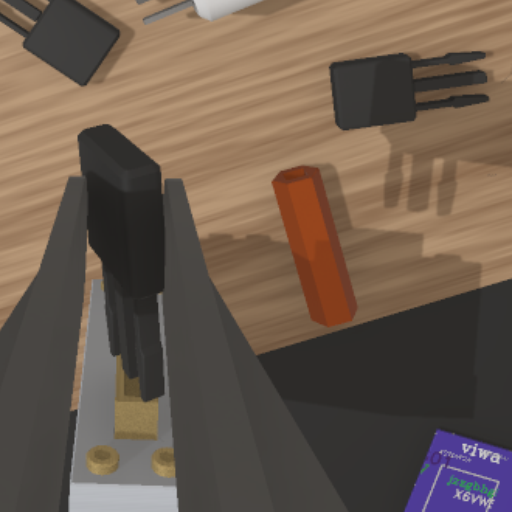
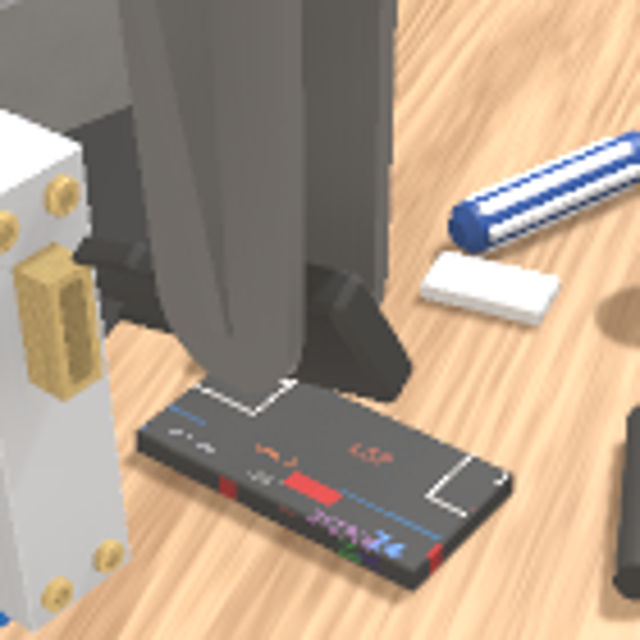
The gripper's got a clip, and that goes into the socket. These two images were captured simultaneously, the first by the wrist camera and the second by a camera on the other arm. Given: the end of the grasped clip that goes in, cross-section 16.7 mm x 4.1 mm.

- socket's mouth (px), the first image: (136, 371)
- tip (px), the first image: (136, 372)
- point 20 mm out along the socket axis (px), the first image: (138, 276)
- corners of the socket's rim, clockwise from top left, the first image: (124, 348), (147, 348), (149, 397), (124, 396)
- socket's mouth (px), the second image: (76, 332)
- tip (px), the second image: (104, 278)
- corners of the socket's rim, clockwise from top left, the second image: (58, 290), (82, 275), (94, 372), (71, 388)
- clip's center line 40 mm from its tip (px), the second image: (342, 333)
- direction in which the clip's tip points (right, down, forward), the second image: [-0.76, -0.21, 0.62]
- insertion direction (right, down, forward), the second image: [-0.72, -0.39, 0.58]
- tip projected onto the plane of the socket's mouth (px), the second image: (68, 260)
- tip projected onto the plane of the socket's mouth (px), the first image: (135, 408)
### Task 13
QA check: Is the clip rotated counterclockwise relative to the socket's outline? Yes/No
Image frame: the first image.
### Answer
Yes
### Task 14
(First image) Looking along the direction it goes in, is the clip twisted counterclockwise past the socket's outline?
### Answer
Yes.
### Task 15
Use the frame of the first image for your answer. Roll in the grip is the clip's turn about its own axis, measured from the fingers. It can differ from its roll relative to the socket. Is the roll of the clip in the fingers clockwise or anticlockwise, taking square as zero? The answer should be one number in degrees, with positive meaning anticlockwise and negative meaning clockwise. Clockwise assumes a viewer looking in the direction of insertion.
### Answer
25
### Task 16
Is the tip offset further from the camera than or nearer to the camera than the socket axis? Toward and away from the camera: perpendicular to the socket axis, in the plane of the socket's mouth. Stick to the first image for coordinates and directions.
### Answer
nearer
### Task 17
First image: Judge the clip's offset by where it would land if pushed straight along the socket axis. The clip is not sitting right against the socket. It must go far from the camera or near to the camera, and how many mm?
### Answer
Far from the camera, by 12.4 mm.
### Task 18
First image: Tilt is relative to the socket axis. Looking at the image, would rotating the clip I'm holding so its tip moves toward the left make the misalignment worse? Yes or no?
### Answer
No
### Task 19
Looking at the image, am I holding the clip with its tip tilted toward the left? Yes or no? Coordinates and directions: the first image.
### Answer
No
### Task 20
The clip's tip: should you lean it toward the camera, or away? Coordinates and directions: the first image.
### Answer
toward
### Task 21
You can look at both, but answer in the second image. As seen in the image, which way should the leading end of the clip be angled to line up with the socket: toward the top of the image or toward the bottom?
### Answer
top
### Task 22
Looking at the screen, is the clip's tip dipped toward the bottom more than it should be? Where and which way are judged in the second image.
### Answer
Yes
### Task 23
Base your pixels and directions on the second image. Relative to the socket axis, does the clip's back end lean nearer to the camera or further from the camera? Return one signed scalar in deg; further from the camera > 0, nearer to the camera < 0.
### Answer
-3
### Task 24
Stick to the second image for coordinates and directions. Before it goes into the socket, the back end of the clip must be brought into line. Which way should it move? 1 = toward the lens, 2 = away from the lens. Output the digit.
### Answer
2
